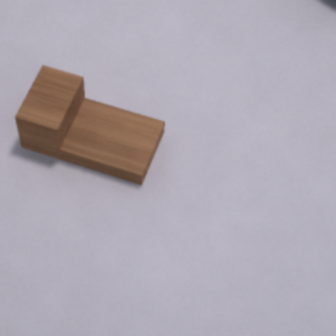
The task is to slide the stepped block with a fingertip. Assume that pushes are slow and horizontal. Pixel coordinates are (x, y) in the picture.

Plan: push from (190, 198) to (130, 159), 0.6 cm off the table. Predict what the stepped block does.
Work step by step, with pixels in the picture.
In the picture, it goes mostly left.
The center of mass is at (77, 124). Projected to the push's height, it's at (77, 130).
The push's line passes through the center of mass.
Pushing left, through the center of mass, slides it with almost no turn.
Answer: It slides along with almost no turn.
